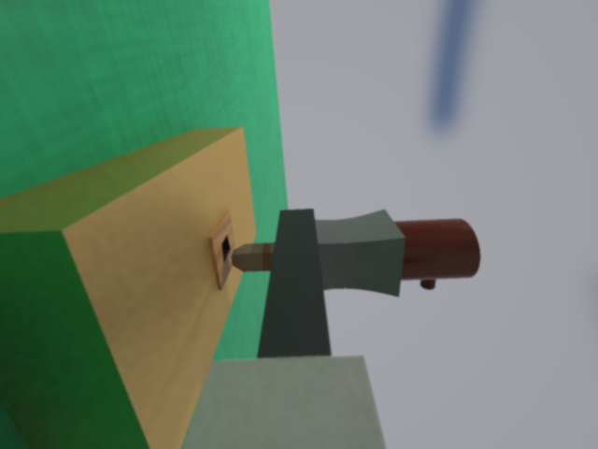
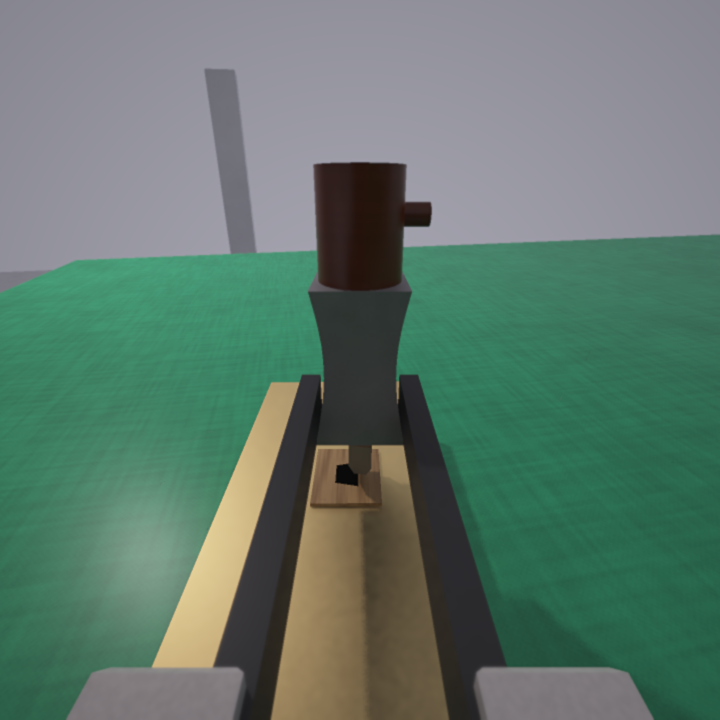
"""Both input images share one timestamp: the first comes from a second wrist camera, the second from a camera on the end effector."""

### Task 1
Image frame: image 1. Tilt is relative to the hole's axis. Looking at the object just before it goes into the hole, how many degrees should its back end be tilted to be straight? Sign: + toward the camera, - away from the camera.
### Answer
+2°
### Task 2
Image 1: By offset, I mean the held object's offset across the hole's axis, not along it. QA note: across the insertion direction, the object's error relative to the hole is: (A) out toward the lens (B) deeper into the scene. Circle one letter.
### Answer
B
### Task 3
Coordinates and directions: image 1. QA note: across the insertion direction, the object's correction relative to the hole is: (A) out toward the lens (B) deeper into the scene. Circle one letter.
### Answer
A
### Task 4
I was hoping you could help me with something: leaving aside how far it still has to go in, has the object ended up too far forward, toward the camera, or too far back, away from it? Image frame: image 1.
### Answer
back
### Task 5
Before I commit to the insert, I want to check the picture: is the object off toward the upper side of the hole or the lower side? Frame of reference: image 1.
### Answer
It's off toward the lower side in the picture.
